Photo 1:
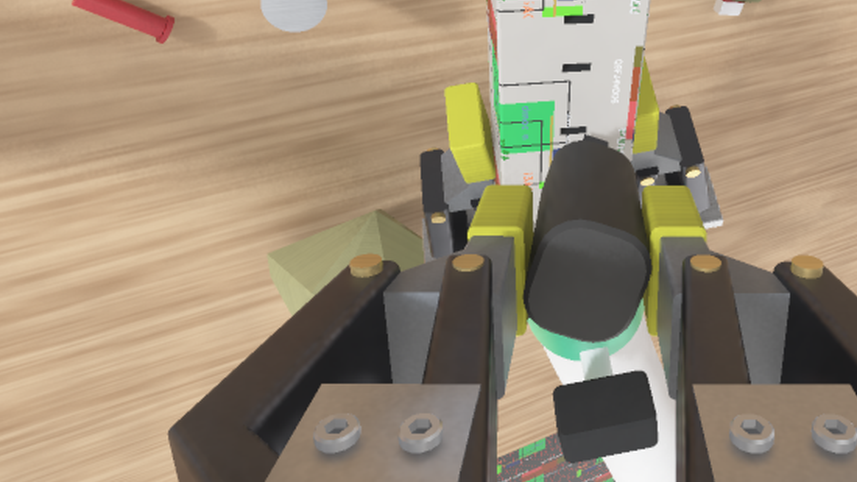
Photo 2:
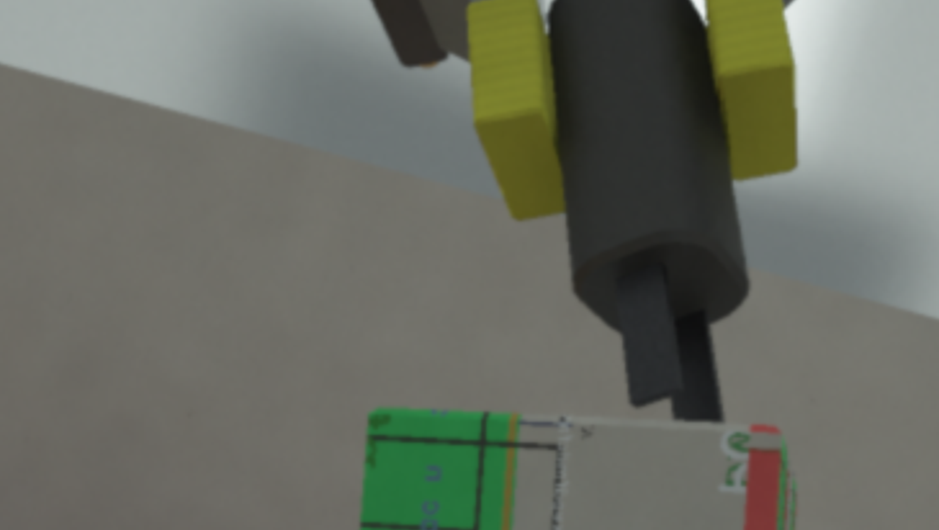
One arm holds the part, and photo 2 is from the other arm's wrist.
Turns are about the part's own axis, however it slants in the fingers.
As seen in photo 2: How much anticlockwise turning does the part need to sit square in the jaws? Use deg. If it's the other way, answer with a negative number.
-18.7

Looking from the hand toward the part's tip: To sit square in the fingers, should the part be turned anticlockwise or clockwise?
anticlockwise

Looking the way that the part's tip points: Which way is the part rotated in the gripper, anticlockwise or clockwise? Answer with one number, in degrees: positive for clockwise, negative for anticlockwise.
18.7

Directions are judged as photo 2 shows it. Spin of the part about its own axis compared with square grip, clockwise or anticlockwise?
anticlockwise
